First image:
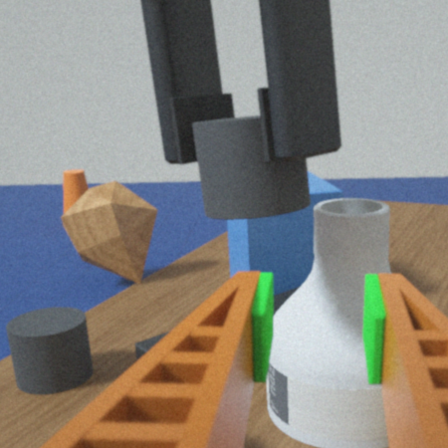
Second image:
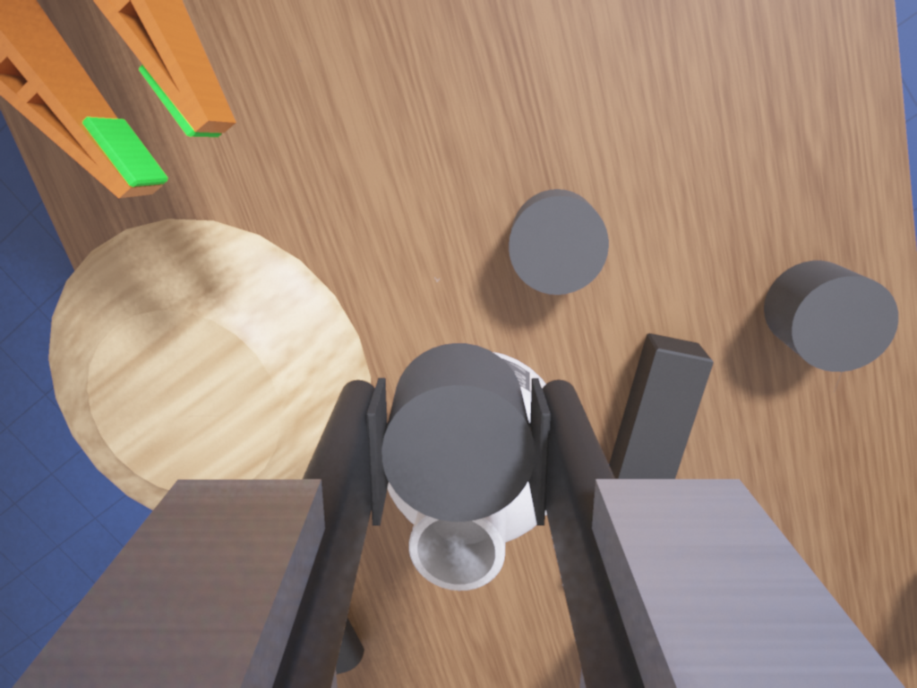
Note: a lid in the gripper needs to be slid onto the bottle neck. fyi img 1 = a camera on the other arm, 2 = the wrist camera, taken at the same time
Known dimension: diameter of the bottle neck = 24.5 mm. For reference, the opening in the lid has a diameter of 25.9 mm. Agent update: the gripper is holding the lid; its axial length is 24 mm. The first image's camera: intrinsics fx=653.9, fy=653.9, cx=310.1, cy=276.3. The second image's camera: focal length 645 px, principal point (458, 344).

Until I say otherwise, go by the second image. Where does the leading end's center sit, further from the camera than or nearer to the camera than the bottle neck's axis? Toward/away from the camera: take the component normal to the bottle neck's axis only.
nearer
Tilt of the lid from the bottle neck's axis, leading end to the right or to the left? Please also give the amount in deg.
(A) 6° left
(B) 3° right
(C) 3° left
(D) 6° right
A
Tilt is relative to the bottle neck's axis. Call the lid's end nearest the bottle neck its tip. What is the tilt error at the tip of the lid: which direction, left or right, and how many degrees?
Left, 6°
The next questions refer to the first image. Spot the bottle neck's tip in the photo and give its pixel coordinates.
(351, 206)
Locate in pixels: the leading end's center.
(258, 209)
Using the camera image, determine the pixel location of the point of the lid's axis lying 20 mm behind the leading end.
(249, 133)
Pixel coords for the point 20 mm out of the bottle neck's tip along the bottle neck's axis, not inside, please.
(352, 143)
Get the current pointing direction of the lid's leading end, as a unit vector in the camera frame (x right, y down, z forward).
[0.09, 0.96, 0.27]
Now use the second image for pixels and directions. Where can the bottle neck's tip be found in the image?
(456, 551)
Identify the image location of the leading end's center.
(458, 403)
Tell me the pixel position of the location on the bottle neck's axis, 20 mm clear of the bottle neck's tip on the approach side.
(446, 606)
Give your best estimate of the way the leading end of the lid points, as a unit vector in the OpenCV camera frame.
[0.00, -0.32, 0.95]
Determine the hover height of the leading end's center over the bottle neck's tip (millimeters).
8.0 mm
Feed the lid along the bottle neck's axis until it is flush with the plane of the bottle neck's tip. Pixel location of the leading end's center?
(462, 389)
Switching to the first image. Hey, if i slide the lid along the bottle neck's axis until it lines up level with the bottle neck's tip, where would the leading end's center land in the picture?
(259, 237)
